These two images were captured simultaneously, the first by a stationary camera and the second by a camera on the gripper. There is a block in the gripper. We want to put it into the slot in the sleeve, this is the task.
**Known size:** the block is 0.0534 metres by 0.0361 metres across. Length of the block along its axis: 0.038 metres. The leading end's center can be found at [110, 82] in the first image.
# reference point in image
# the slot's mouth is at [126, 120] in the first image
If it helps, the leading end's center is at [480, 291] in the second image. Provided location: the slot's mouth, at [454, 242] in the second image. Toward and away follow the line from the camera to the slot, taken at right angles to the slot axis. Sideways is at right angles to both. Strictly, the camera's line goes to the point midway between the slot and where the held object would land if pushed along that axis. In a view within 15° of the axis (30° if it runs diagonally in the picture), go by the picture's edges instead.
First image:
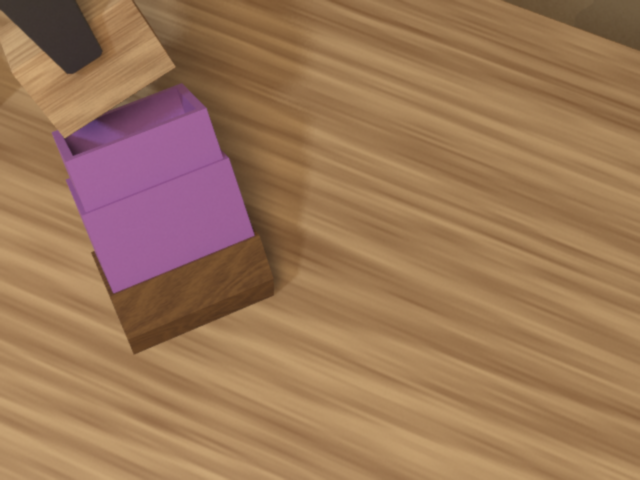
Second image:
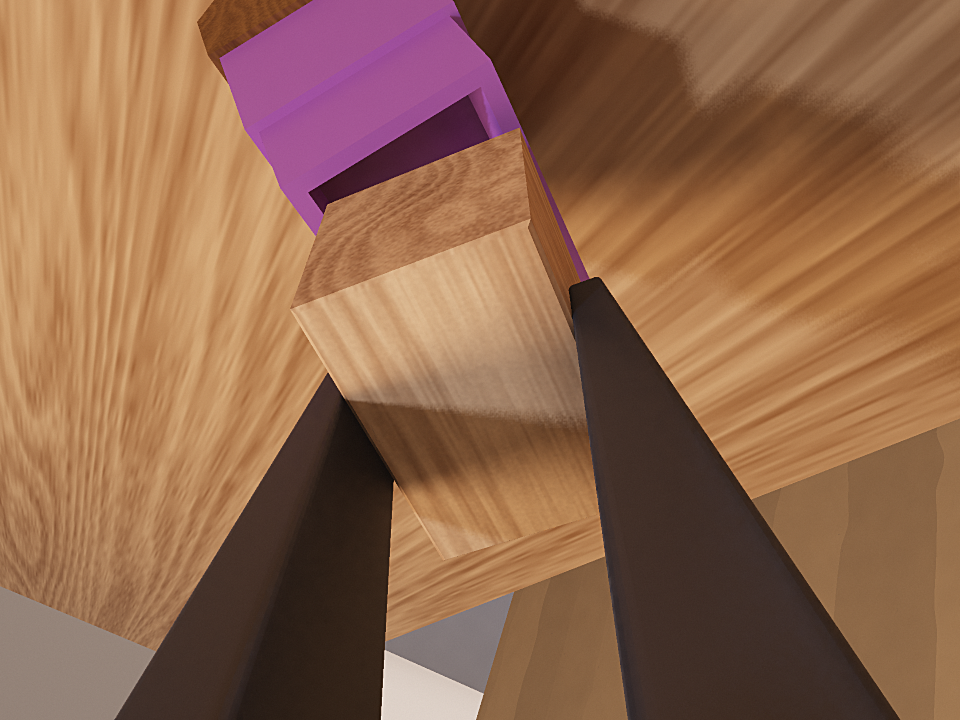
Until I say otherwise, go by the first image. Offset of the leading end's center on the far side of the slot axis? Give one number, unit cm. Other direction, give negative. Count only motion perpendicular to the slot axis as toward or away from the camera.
-0.1
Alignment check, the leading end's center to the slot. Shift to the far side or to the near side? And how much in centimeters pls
0.1 cm to the far side
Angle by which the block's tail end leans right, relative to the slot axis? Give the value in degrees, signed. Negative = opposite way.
-14
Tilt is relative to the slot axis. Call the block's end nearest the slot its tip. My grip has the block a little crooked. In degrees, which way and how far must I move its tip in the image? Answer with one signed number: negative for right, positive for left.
14°
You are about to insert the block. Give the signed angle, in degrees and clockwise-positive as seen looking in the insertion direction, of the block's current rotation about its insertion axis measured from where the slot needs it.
+3°
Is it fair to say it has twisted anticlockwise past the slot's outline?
No
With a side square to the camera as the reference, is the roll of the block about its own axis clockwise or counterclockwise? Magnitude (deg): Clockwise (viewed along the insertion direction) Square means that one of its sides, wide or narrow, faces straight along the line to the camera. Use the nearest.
5° clockwise
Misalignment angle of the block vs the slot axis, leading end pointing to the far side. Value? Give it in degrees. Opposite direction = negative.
16
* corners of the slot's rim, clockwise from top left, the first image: [60, 131], [176, 87], [196, 109], [72, 156]
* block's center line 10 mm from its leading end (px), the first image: [97, 65]
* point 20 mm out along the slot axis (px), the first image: [110, 77]
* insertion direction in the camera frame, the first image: [0.26, 0.86, 0.44]
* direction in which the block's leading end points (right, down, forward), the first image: [0.39, 0.61, 0.68]
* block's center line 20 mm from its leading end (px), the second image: [480, 349]
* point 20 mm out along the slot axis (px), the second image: [489, 298]
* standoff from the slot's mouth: 1.8 cm
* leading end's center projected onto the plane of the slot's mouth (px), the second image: [449, 241]
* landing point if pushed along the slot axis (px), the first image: [124, 121]
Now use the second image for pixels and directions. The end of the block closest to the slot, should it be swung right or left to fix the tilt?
It should be swung left.
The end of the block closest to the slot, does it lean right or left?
It leans right.
